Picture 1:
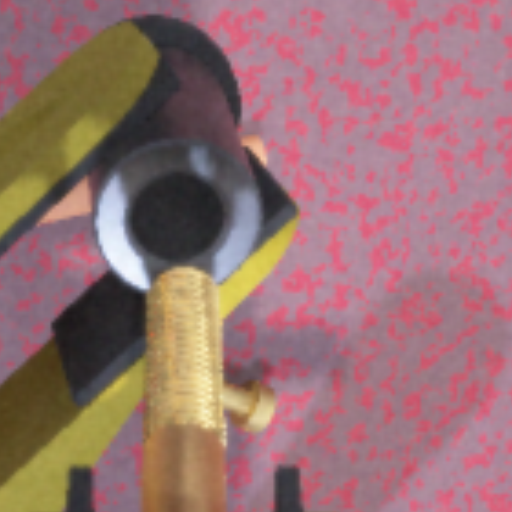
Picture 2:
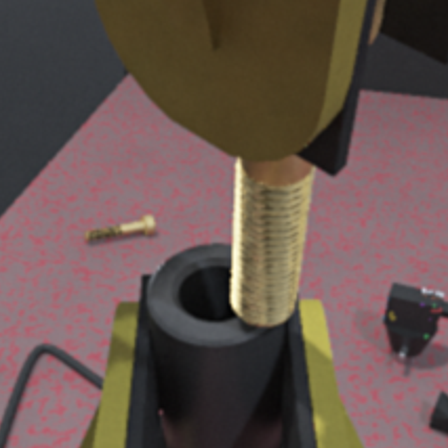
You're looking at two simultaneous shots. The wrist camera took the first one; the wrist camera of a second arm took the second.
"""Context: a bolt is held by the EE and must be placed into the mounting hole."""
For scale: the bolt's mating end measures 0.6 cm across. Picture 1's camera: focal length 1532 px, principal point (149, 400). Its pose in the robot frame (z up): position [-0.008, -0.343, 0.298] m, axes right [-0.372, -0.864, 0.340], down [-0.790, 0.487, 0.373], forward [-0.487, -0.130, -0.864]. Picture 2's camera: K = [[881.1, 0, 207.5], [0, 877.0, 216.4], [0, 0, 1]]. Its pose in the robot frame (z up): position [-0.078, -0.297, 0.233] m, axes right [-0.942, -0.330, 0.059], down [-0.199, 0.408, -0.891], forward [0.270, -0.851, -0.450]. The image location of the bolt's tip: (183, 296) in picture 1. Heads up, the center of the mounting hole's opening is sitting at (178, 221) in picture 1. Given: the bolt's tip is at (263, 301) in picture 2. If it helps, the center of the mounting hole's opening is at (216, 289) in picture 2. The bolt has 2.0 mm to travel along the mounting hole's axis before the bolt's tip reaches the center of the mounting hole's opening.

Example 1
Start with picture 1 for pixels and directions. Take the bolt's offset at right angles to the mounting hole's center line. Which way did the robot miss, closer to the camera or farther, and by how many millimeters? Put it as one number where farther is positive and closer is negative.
+6 mm

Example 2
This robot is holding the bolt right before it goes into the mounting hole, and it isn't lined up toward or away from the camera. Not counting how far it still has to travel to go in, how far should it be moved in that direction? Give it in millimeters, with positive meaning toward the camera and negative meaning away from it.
+6 mm

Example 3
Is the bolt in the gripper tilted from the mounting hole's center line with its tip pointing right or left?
Right

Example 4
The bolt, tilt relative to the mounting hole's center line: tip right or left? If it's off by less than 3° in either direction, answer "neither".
Right

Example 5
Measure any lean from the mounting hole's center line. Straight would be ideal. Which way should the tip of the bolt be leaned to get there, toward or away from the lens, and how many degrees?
Away from the lens, 6°

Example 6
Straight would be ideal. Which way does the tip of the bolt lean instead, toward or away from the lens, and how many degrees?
Toward the lens, 6°
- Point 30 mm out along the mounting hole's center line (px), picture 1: (220, 411)
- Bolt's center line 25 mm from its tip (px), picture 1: (183, 501)
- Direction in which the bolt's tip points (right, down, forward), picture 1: [0.02, -0.61, 0.79]
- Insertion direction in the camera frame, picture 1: [-0.07, -0.50, 0.86]
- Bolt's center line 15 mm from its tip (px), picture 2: (272, 199)
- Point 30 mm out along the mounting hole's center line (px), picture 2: (202, 18)
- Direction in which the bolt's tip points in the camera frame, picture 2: [0.00, 0.62, 0.78]
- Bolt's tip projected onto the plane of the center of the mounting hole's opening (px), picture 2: (263, 315)
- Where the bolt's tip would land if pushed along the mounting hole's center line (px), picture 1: (181, 285)

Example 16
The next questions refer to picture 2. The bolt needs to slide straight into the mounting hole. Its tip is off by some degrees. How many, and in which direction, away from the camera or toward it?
9 degrees, away from the camera.

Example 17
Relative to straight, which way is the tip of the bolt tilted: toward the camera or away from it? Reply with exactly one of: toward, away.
away
